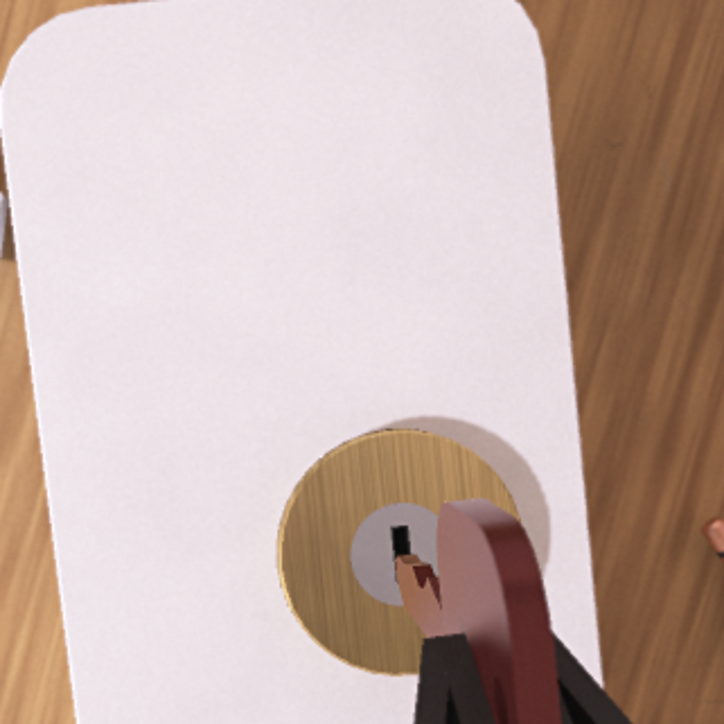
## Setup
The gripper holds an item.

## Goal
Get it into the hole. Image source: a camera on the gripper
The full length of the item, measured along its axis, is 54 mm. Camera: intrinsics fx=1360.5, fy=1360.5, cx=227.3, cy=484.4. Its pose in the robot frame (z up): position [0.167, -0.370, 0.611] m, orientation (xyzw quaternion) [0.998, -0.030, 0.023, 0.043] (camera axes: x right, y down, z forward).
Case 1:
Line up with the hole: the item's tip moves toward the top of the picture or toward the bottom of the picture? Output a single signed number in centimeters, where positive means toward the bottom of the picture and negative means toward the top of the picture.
0.17

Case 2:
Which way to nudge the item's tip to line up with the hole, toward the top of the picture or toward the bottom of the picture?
Down

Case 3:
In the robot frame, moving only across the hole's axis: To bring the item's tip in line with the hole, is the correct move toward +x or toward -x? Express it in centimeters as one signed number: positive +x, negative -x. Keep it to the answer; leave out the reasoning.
0.37

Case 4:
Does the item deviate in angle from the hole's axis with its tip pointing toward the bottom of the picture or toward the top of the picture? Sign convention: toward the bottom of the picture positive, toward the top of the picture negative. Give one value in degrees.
-3

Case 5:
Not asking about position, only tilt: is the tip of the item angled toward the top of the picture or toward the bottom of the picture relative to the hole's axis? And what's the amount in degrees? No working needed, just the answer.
3° up

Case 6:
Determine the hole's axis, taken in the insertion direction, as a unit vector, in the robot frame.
[0.00, 0.00, -1.00]

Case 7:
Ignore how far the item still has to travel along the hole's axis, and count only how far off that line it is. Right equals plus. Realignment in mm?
3.8 mm

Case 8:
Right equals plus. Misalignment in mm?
-3.8 mm

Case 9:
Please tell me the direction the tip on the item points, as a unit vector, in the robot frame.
[0.01, 0.05, -1.00]

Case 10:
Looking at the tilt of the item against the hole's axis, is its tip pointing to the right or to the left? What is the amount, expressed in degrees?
1° right

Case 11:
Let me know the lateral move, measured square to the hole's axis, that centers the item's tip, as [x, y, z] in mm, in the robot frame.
[3.7, -1.9, 0.0]
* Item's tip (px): (404, 568)
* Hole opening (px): (402, 554)
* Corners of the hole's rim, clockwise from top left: (390, 527), (408, 524), (414, 581), (396, 583)

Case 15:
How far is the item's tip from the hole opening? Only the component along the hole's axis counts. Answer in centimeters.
Can't tell exactly from nearly end-on: probably 1.20 to 2.90 cm. A side view would settle it.
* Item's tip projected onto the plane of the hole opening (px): (371, 541)
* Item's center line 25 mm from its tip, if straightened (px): (455, 609)
